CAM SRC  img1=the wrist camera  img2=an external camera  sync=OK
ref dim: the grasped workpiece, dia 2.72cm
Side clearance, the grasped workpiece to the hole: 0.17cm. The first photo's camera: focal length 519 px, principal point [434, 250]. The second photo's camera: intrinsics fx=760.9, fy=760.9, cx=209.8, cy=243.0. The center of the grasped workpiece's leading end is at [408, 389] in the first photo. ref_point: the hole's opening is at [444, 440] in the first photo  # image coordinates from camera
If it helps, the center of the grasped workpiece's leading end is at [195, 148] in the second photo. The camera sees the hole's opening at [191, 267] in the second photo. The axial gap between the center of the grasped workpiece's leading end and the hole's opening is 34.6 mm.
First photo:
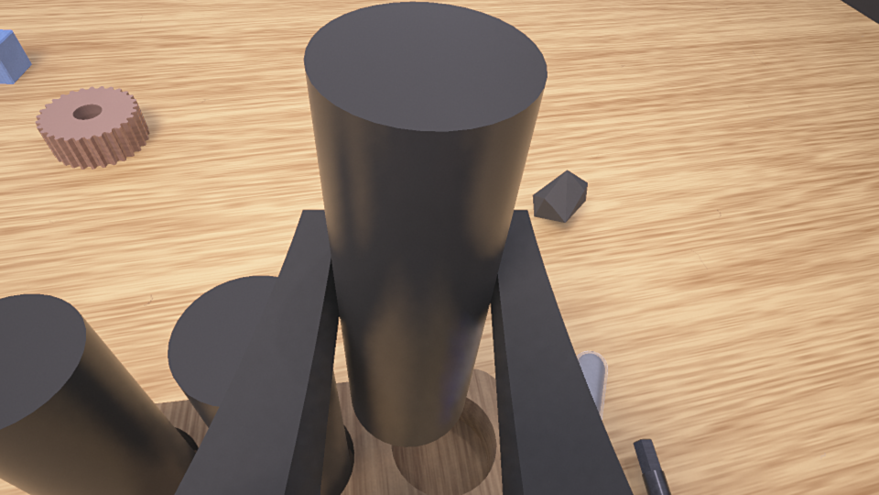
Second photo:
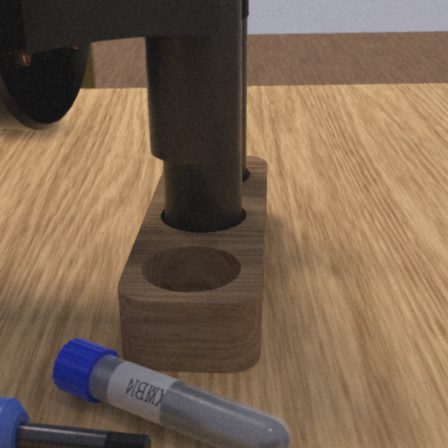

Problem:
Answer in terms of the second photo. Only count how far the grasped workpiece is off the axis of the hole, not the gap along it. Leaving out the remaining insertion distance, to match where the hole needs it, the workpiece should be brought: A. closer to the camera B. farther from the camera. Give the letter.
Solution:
A
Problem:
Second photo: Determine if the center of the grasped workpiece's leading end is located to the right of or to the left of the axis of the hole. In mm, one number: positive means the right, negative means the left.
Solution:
2.3
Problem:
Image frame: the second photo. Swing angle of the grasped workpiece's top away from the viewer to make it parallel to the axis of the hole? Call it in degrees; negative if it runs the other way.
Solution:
0
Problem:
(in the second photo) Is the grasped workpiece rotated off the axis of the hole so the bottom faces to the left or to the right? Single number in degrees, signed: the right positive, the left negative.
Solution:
0
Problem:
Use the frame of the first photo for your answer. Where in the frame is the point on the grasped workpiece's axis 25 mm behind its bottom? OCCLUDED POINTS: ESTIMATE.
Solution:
[411, 334]
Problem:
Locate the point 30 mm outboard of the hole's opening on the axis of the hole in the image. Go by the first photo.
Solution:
[453, 396]
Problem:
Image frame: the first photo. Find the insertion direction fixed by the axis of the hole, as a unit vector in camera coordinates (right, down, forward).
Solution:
[-0.06, 0.65, 0.76]
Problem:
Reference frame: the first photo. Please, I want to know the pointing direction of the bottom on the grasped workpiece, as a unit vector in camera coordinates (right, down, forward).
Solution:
[-0.06, 0.65, 0.76]
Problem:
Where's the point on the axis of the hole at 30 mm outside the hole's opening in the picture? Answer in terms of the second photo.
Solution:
[188, 176]
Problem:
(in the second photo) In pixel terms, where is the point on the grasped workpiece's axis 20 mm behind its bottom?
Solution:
[194, 82]
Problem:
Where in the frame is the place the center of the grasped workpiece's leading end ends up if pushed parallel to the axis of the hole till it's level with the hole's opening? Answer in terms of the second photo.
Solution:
[198, 252]
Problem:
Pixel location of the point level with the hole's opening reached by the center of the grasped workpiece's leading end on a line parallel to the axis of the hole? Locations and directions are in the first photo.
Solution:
[405, 442]
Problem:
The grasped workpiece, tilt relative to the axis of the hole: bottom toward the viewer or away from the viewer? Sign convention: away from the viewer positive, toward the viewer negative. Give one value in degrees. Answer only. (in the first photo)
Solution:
0
